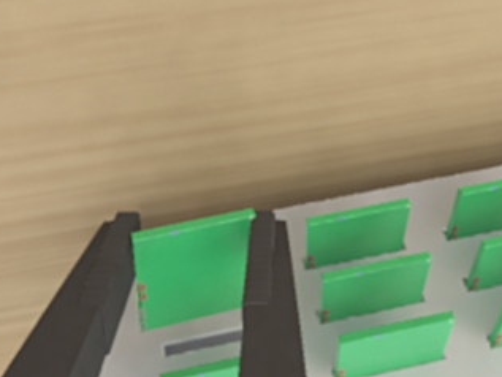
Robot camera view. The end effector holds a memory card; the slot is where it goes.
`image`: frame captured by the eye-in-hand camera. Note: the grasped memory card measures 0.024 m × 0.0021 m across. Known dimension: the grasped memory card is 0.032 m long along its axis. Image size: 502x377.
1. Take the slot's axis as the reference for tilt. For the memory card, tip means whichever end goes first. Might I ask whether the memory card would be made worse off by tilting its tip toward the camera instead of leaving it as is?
Yes

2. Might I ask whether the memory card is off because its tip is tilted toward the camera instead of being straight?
Yes

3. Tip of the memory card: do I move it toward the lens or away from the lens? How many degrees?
Away from the lens, 6°

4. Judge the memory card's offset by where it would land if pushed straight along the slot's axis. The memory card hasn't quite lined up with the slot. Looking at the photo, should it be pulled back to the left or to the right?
It should be pulled back to the right.

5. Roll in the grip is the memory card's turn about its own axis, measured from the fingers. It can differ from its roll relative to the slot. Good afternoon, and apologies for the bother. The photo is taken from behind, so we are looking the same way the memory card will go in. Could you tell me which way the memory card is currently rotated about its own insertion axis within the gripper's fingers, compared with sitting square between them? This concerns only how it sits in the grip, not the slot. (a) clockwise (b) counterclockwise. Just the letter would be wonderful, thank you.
b

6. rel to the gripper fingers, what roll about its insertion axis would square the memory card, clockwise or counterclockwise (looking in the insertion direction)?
clockwise

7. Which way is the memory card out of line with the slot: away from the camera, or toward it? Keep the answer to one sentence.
It is out of line away from the camera.

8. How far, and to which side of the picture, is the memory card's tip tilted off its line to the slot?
8° to the left

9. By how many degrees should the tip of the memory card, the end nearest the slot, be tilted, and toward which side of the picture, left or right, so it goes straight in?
8° to the right

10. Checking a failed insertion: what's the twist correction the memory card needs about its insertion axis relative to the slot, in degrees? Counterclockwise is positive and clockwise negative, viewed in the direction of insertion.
-6°
